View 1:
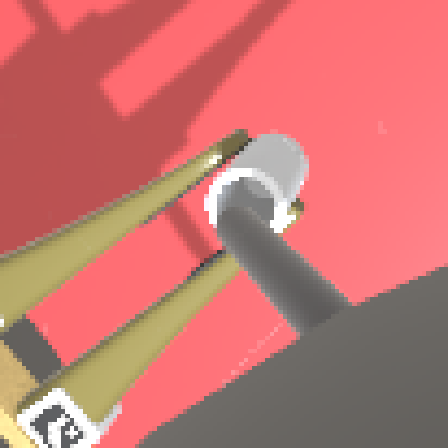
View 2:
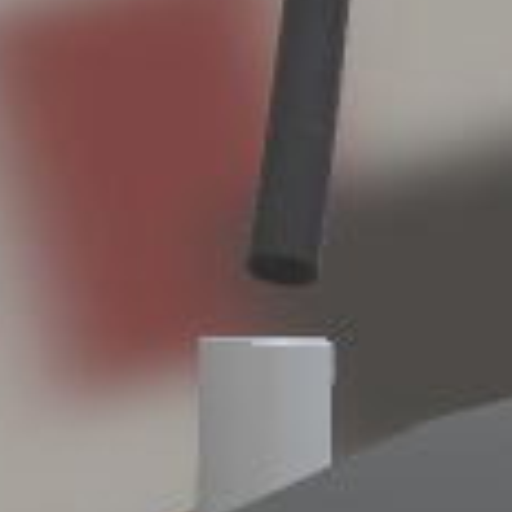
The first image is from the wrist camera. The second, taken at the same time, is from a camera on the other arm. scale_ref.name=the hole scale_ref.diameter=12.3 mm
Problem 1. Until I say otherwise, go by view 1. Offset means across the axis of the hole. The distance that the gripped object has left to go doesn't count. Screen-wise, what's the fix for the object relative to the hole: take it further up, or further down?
Take it further up on the screen.
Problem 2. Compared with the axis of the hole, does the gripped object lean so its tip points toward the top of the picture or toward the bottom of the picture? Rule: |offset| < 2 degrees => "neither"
Down
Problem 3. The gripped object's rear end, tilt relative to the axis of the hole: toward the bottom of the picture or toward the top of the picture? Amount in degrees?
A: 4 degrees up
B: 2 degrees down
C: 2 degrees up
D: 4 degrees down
A
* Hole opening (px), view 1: (245,206)
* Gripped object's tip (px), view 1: (238,227)
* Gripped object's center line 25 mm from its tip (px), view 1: (266,257)
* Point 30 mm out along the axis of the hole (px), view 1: (215,249)
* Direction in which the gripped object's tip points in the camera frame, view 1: [-0.17, -0.25, 0.95]
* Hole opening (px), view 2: (265,339)
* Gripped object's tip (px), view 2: (281,270)
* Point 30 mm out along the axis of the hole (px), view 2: (264,94)
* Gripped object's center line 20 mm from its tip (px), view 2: (300,129)
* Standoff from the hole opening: 8.3 mm
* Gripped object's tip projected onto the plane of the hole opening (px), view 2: (281,339)
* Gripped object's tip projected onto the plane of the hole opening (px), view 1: (245,216)
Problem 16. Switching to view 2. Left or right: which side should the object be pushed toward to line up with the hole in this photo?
left
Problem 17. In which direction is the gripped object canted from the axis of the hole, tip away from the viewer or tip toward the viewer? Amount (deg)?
21 degrees toward
